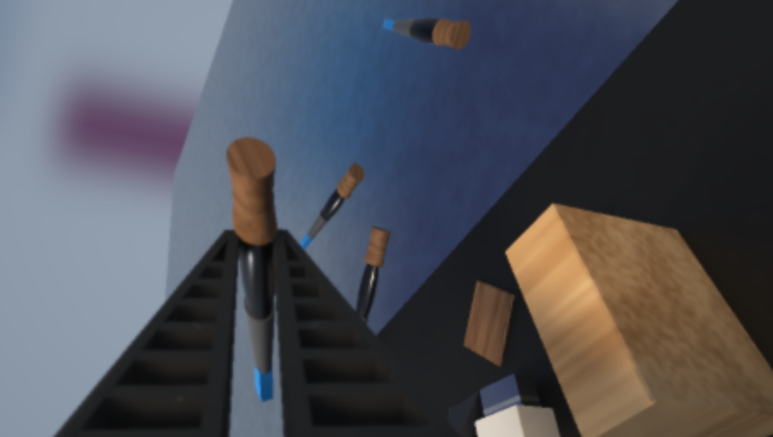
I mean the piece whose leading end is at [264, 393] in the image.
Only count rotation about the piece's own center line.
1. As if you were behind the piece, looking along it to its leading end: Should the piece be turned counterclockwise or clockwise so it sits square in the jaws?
Clockwise

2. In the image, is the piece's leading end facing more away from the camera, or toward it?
Away
